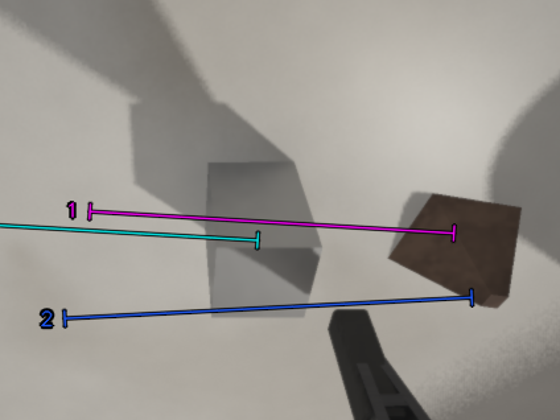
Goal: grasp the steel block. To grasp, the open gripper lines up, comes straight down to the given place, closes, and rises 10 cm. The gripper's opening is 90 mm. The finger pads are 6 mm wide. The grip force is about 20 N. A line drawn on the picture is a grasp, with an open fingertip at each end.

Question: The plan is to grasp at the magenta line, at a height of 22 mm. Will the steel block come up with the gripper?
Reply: Yes.
